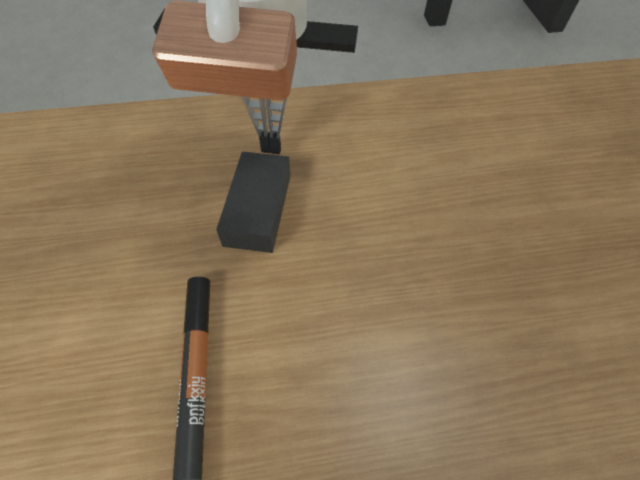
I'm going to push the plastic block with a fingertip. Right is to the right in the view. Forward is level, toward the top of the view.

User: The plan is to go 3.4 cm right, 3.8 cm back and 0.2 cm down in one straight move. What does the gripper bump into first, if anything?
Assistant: The plastic block
